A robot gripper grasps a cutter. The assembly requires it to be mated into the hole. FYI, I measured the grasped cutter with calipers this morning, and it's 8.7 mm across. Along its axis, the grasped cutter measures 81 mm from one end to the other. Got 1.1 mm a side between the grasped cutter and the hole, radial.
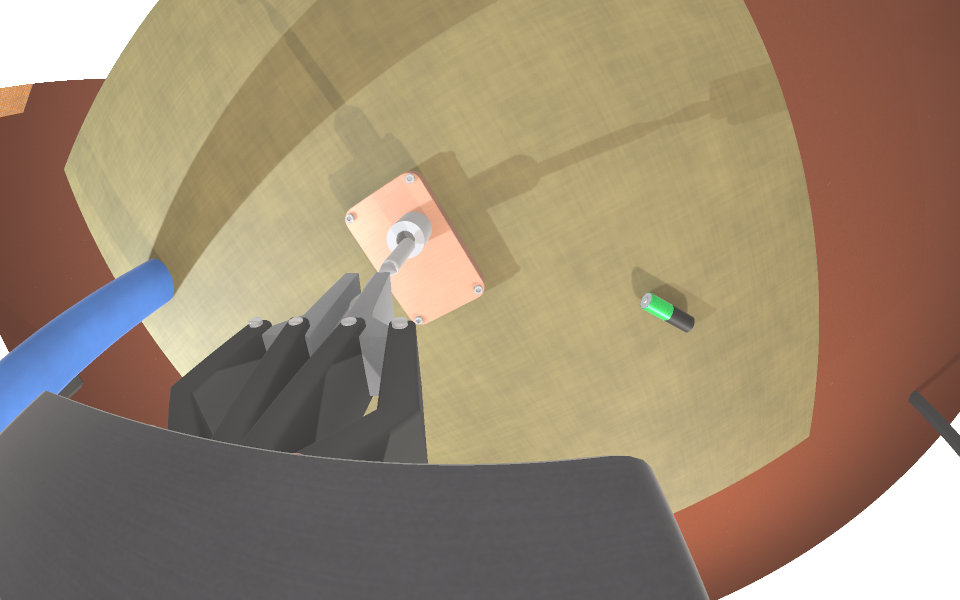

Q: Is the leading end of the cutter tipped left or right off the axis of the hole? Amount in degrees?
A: Right, 3°
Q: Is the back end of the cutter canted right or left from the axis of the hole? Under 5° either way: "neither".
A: neither
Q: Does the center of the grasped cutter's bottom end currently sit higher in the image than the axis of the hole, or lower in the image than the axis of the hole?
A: Lower
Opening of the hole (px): [405, 240]
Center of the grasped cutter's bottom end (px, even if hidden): [408, 244]
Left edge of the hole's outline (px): [396, 240]
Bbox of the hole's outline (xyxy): [396, 231, 414, 248]
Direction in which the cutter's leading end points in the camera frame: [0.08, -0.46, 0.89]
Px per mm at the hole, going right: 1.6
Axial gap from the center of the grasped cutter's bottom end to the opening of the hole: 3.6 mm
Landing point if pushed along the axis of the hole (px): [409, 242]
